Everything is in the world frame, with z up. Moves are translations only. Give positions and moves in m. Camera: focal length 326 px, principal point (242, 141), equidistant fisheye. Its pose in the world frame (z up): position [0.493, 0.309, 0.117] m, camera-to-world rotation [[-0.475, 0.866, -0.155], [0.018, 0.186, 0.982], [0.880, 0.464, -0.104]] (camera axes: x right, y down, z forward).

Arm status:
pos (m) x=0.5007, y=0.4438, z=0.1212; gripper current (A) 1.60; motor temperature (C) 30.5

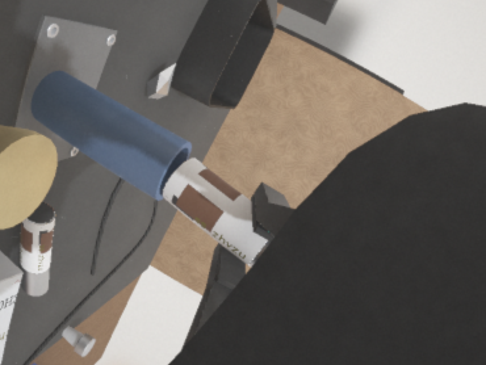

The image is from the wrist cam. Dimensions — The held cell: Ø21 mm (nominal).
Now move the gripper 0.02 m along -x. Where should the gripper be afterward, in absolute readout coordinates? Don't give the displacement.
x=0.4807, y=0.4438, z=0.1212
